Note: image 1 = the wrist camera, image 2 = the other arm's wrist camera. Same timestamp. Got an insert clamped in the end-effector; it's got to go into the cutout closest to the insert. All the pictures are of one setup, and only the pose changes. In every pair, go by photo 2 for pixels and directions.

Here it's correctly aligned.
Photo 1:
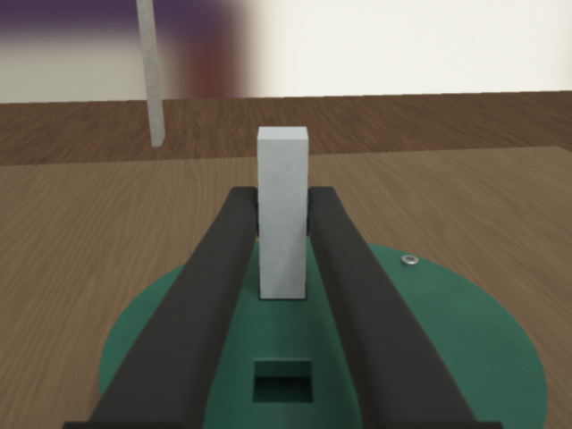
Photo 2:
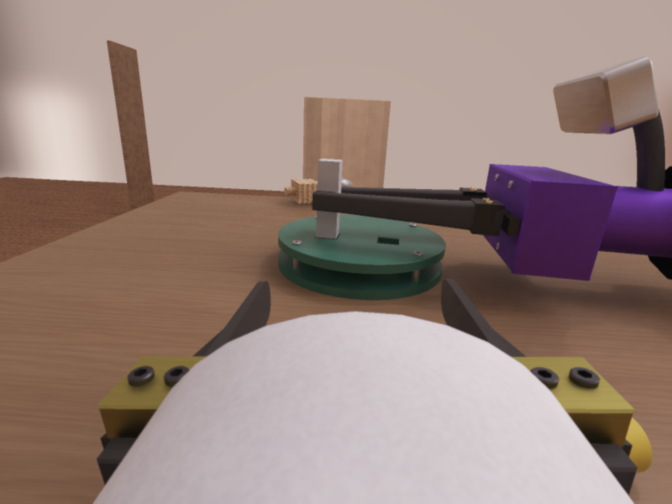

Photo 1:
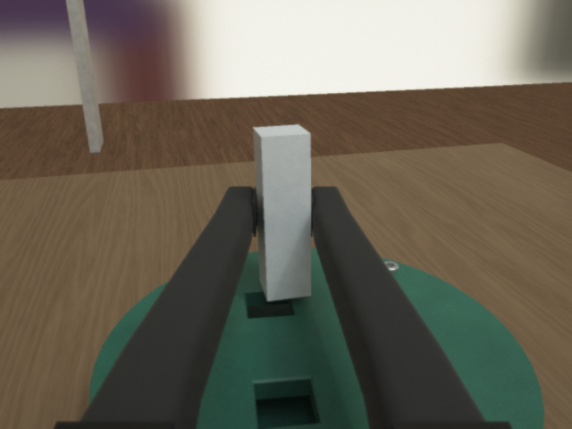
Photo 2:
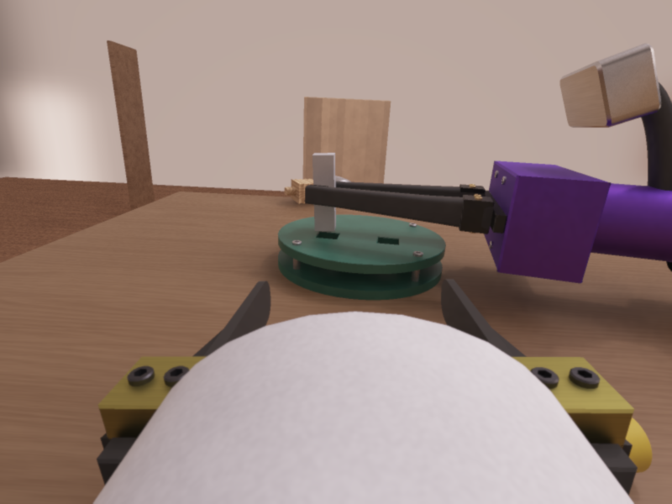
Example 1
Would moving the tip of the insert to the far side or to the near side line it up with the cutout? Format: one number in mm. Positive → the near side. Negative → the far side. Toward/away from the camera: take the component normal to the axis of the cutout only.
6.2
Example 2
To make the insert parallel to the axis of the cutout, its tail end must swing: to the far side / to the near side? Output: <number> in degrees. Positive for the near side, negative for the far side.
0
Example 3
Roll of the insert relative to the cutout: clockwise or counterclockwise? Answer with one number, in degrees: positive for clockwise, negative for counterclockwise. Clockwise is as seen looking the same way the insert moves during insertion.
-5
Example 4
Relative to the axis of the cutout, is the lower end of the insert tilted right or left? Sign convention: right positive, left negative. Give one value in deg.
3
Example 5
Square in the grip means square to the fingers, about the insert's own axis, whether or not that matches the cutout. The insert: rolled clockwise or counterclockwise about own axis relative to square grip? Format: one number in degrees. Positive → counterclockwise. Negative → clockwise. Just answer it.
12
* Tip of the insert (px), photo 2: (325, 228)
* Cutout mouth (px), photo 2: (327, 235)
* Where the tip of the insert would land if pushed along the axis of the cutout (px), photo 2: (325, 232)
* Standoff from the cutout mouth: 3.9 mm

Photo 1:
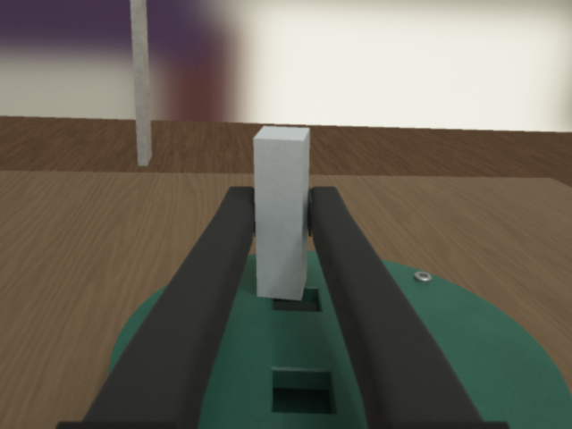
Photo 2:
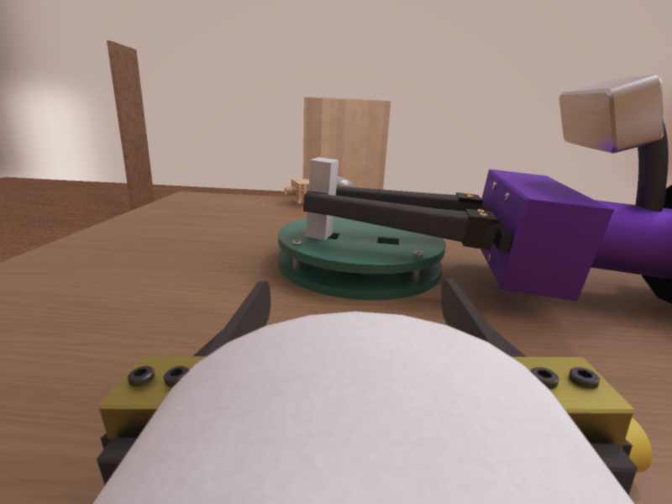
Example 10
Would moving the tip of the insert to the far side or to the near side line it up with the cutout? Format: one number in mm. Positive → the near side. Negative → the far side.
-3.5
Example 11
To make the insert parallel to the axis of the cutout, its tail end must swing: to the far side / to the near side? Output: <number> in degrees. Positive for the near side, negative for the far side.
-4
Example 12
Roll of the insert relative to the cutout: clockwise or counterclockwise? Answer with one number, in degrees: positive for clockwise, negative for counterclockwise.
11
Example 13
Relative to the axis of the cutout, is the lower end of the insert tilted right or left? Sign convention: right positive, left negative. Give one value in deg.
-2
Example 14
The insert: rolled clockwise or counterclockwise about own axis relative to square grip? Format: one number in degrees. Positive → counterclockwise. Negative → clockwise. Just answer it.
-10
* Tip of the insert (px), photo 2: (319, 235)
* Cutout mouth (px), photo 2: (327, 235)
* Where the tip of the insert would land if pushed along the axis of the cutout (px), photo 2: (319, 236)
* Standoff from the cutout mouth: 1.0 mm

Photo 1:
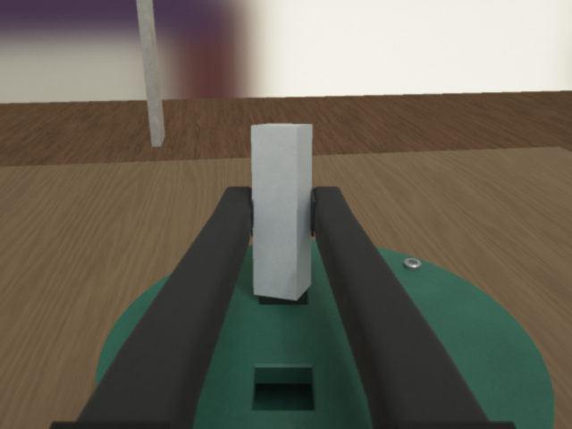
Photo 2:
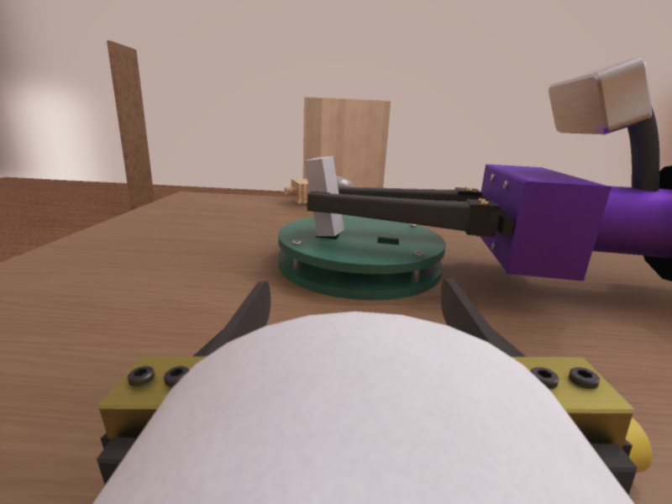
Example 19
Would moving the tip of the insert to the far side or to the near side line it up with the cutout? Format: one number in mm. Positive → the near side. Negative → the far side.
-0.5
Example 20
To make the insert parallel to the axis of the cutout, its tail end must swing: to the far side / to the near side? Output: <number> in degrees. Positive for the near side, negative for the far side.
2
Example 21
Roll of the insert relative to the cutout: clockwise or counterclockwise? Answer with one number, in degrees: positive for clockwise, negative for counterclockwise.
21
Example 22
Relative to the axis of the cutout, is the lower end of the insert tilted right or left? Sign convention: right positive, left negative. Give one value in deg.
11
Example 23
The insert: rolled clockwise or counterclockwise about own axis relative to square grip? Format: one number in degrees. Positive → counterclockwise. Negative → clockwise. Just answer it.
-21
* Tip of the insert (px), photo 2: (330, 233)
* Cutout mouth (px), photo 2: (327, 235)
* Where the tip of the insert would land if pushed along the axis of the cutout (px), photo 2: (330, 235)
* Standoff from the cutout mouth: 2.1 mm
